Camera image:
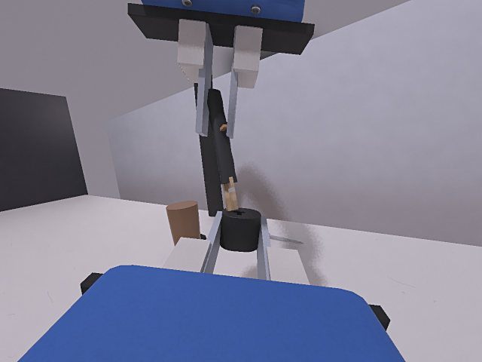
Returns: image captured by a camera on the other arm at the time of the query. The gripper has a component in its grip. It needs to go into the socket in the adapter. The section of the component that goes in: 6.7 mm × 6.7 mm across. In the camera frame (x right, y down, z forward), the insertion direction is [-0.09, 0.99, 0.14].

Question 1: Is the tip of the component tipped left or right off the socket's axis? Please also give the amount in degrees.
16° right
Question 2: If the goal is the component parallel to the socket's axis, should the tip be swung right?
no
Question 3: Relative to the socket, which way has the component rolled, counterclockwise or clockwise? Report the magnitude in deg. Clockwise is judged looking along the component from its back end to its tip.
Hard to tell from this view: somewhere between 20° counterclockwise and 61° counterclockwise. A closer look or another angle would help.
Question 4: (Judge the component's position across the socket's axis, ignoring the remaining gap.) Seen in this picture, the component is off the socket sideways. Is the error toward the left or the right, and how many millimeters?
Toward the left, 3.1 mm
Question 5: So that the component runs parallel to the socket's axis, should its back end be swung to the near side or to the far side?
near side
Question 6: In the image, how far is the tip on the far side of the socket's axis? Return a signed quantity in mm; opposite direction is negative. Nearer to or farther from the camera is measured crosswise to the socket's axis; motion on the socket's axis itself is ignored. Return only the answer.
0.0
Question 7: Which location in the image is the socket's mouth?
[239, 213]
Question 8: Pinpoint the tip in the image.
[234, 210]
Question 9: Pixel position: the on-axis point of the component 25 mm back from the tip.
[226, 168]
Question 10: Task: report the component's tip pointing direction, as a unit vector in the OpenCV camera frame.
[0.18, 0.98, -0.12]
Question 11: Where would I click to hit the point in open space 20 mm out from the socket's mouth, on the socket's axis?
[242, 179]
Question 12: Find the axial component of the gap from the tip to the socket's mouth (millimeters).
1.6
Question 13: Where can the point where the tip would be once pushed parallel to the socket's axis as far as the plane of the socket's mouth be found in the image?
[234, 212]
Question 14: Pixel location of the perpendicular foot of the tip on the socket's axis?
[239, 210]
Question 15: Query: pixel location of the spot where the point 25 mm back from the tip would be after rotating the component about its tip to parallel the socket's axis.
[238, 167]
